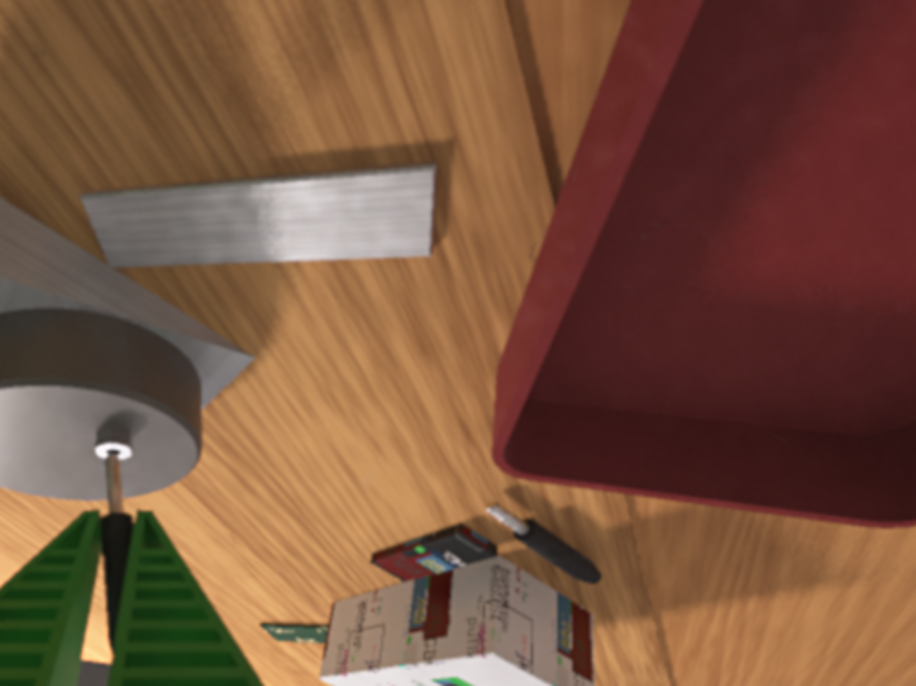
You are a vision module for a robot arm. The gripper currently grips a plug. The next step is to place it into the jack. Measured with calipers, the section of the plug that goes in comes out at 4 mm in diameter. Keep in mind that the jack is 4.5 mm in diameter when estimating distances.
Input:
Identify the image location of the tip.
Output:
[111, 456]

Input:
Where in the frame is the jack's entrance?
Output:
[113, 451]

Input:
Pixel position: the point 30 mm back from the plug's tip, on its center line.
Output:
[120, 562]

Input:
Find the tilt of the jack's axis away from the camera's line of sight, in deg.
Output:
64°

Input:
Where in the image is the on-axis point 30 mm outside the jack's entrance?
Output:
[108, 554]

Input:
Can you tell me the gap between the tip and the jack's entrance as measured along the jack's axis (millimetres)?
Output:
5 mm

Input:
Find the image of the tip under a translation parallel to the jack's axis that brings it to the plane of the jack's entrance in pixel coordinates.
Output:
[112, 440]

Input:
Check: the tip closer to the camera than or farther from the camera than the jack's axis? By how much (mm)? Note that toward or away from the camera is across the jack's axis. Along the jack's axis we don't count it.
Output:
closer, 7 mm

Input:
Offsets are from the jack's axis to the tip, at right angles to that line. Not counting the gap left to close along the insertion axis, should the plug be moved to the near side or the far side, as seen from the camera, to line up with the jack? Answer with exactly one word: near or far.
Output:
far

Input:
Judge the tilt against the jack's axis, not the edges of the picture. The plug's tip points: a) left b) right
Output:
a

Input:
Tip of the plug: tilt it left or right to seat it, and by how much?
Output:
Right by 6°

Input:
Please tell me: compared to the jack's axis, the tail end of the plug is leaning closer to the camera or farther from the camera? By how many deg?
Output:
closer, 2°

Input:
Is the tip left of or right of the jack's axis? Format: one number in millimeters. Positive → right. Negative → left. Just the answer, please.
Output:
0
